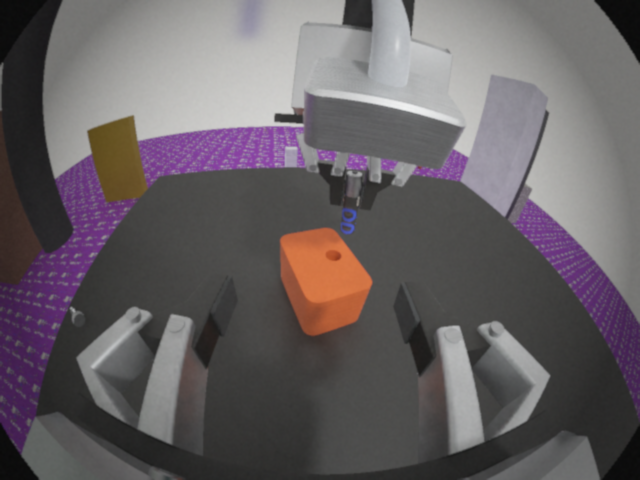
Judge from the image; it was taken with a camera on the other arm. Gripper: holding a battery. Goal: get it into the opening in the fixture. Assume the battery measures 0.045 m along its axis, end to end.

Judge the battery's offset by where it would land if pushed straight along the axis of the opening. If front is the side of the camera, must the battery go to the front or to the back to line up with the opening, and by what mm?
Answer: To the front, 8.1 mm.
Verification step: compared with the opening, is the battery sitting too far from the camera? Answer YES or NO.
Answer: YES
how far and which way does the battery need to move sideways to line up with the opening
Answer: 6.6 mm left
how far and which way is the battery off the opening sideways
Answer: 6.6 mm right
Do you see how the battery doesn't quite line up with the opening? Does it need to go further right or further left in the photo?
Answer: It needs to go further left.
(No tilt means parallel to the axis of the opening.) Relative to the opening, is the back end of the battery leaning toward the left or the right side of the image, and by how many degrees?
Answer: Toward the left side, 3.3 degrees
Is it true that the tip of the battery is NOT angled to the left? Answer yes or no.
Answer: yes
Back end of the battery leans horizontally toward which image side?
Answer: Left
